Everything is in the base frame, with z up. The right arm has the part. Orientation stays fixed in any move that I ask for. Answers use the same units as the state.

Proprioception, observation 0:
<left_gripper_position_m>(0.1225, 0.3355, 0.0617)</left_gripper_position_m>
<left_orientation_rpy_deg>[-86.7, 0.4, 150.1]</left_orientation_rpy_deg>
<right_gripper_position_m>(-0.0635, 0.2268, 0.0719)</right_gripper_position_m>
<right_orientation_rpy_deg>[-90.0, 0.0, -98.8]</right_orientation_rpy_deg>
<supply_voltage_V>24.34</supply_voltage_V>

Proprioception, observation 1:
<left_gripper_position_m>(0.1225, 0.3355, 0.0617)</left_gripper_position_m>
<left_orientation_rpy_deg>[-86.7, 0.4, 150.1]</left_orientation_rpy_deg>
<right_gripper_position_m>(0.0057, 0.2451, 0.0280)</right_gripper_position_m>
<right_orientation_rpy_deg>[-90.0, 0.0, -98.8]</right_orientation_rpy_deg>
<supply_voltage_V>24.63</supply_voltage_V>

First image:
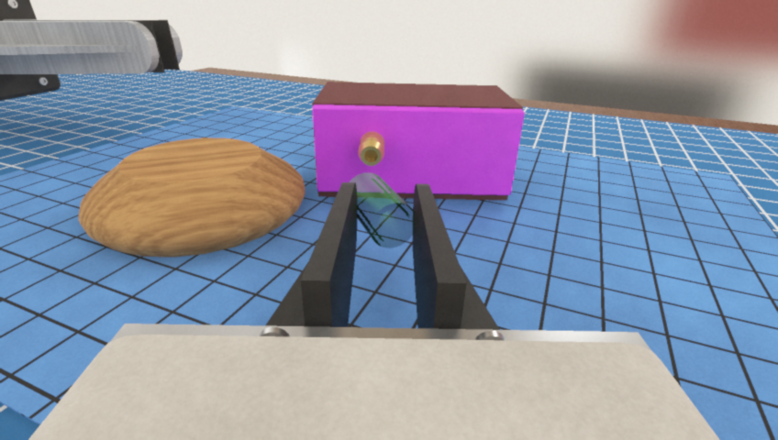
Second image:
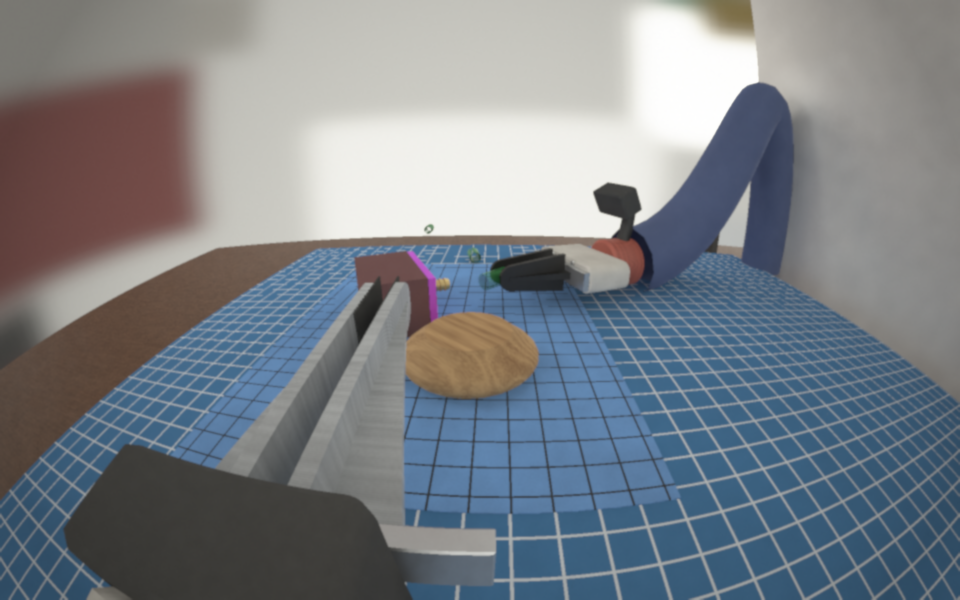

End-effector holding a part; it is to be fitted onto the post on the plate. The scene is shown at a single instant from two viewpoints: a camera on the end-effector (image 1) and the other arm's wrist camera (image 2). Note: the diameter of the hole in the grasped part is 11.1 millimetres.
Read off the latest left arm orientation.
[-86.7, 0.4, 150.1]

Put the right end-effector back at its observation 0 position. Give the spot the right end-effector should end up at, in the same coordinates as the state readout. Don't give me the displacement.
(-0.0635, 0.2268, 0.0719)
